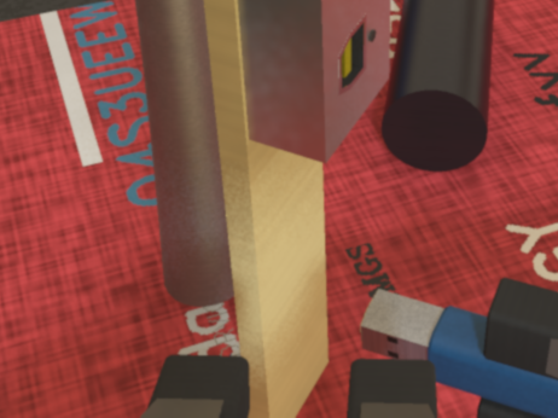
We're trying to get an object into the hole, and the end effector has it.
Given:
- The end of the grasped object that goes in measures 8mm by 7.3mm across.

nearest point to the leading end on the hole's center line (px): x=405, y=73
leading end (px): x=369, y=320
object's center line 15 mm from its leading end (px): x=455, y=347

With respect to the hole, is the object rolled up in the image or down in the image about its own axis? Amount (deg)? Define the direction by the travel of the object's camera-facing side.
0 degrees

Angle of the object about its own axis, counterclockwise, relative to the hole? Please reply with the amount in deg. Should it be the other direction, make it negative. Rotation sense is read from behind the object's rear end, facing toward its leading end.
0

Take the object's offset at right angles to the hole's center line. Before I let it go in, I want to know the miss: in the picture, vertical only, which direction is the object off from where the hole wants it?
Down

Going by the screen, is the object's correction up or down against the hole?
The correction is up on the screen.

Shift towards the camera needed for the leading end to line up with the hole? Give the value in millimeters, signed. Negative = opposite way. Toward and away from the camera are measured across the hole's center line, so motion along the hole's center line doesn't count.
22.2

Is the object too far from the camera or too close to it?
Too far from the camera, by 22.2 mm.
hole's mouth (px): x=352, y=58
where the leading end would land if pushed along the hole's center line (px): x=322, y=303
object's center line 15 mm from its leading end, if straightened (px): x=454, y=351

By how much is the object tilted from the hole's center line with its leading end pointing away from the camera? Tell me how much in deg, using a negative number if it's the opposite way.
2

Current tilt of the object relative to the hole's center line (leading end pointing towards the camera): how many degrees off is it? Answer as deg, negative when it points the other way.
-2
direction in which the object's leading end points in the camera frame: [-0.92, -0.21, 0.33]
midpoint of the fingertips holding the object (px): x=487, y=363
